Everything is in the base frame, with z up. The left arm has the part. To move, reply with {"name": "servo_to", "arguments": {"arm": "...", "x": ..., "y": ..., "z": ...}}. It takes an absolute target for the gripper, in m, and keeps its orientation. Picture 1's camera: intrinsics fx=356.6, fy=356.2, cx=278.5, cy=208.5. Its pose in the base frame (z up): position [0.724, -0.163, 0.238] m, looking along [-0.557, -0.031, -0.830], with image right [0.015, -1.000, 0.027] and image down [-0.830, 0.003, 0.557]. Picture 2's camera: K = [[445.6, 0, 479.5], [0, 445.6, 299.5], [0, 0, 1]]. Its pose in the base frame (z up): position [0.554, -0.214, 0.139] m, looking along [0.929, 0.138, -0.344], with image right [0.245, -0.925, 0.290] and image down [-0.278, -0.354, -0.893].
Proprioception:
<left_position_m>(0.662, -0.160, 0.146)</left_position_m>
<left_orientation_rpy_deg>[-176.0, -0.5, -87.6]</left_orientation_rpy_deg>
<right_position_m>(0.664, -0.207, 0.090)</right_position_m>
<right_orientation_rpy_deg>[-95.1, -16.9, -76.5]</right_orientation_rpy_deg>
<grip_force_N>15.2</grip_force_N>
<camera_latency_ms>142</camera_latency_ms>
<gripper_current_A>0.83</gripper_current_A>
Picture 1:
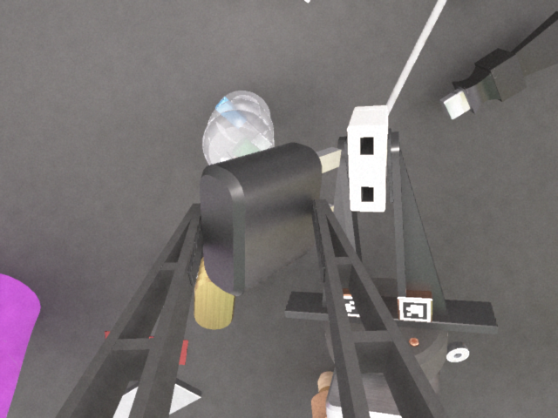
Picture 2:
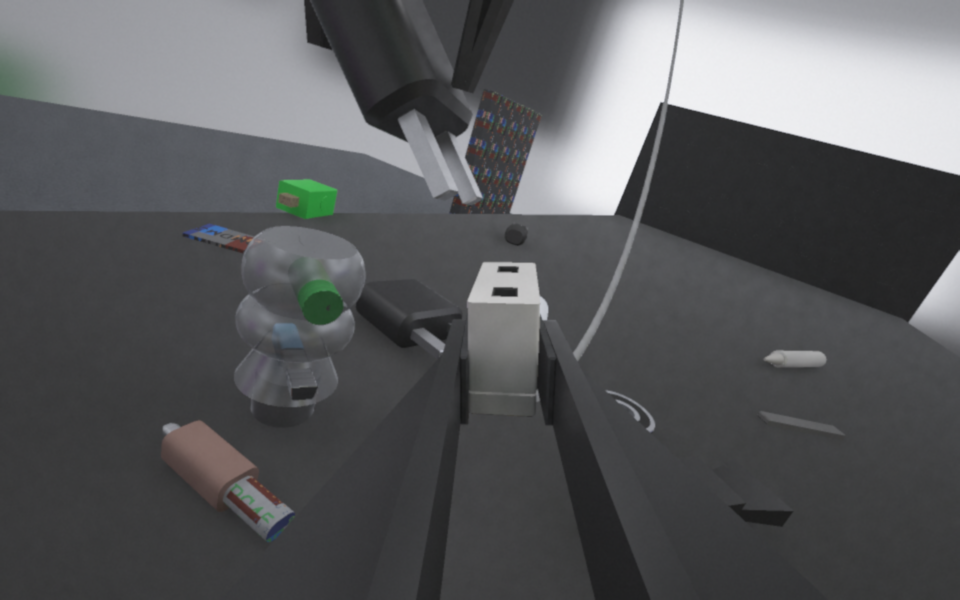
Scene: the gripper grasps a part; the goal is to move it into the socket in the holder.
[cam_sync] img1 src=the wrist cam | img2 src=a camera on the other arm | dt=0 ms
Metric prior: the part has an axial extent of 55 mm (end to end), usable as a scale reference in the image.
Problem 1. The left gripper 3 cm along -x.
{"name": "servo_to", "arguments": {"arm": "left", "x": 0.632, "y": -0.160, "z": 0.146}}
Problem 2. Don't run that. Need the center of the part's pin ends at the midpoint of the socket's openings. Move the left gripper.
{"name": "servo_to", "arguments": {"arm": "left", "x": 0.660, "y": -0.176, "z": 0.132}}
